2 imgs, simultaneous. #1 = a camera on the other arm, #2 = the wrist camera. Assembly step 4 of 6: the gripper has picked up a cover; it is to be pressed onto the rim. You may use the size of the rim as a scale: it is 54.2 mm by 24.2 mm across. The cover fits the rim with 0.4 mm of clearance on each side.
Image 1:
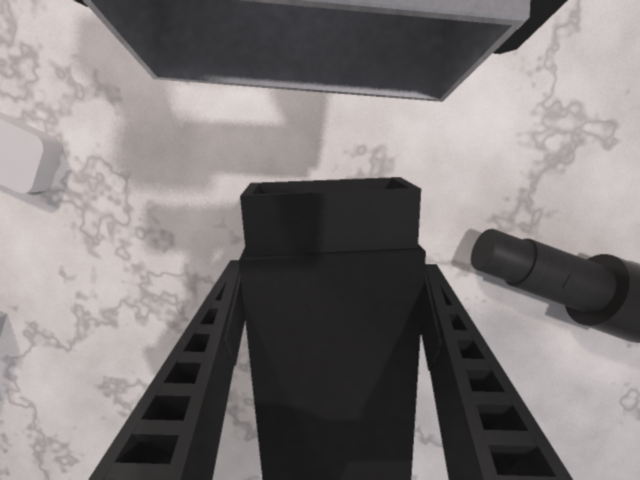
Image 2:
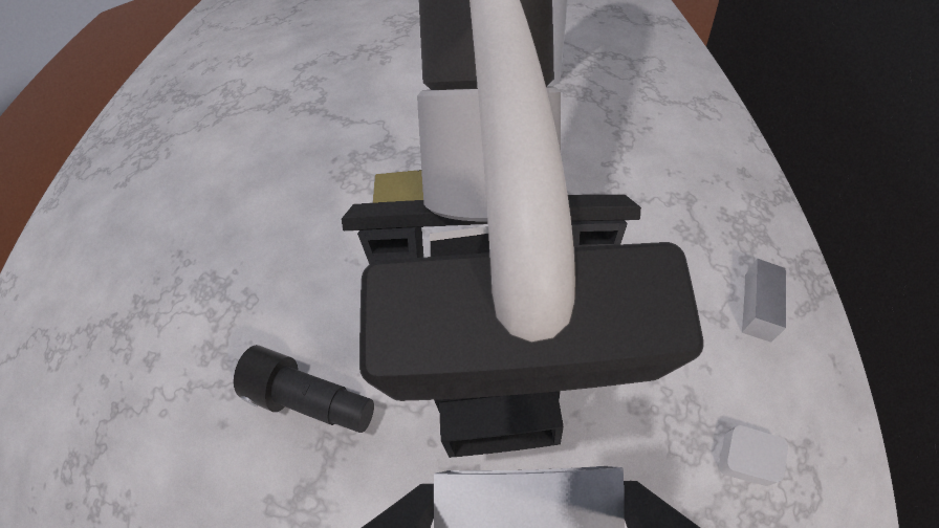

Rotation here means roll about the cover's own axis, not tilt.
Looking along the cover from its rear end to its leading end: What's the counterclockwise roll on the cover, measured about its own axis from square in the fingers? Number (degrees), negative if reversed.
-1
